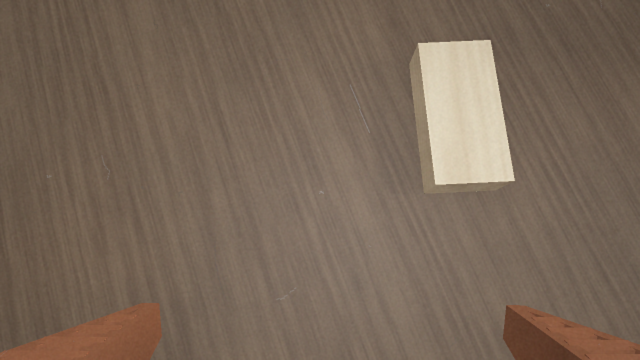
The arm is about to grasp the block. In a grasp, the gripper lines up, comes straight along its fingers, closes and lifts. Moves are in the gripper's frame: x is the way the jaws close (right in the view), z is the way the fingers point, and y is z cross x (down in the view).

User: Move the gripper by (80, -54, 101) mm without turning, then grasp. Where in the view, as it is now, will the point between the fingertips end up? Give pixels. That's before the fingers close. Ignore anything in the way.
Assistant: (489, 110)

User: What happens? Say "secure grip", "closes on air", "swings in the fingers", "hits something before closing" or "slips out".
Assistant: secure grip
